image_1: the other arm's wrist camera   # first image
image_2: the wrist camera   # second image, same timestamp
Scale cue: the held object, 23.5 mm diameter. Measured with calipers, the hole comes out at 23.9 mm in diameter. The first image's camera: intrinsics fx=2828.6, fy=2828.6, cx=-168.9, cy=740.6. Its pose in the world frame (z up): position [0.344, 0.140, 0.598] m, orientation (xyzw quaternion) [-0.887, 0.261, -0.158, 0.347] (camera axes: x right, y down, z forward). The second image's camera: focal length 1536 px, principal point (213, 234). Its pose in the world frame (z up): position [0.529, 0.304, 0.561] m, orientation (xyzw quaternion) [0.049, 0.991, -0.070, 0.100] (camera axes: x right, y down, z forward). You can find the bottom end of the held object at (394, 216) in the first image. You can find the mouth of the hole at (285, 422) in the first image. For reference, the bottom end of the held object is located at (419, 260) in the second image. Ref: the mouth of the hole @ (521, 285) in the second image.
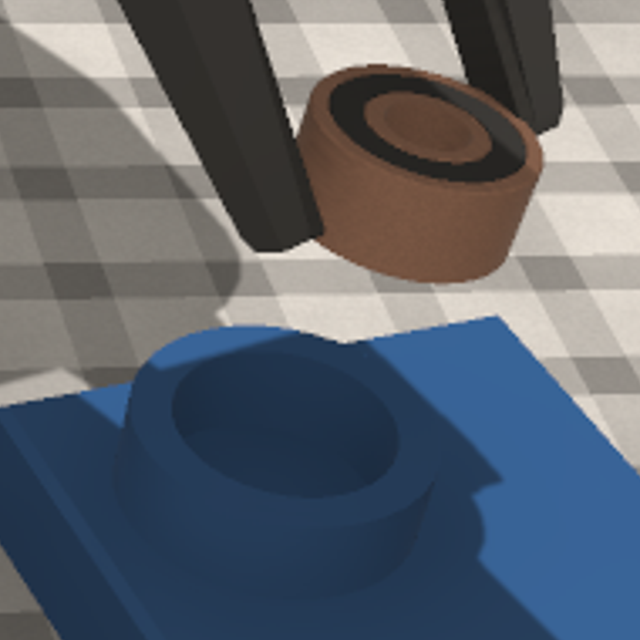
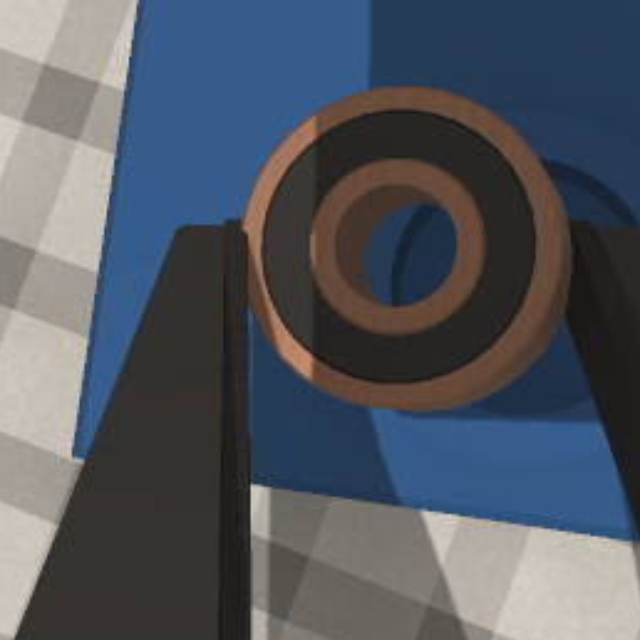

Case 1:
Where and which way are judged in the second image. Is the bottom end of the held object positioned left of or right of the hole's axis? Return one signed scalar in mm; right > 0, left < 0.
-7.4
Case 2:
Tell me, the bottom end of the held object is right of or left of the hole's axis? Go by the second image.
left
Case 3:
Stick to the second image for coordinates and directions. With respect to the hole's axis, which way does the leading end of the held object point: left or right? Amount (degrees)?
right, 5.7°
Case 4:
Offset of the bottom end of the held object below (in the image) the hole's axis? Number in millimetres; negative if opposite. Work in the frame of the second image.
+0.2
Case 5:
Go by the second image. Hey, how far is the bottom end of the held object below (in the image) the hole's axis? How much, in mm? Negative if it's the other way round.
+0.2
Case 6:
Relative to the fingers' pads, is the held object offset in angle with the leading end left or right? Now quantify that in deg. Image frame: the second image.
right, 16.8°
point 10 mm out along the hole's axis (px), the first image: (306, 345)
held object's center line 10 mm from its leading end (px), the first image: (427, 128)
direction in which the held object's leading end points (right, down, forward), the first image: [-0.18, 0.73, 0.66]
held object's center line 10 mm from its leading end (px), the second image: (395, 245)
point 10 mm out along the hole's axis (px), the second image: (519, 273)
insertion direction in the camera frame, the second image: [0.21, 0.13, 0.97]
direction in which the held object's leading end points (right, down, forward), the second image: [0.30, 0.12, 0.95]
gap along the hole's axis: 23.7 mm
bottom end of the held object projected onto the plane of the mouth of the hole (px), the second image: (439, 288)
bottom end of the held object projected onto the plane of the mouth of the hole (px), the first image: (340, 403)
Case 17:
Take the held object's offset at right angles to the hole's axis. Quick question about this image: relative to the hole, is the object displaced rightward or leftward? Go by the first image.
It's displaced rightward.
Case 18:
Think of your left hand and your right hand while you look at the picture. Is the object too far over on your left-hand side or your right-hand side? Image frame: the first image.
It's too far over on the right-hand side.
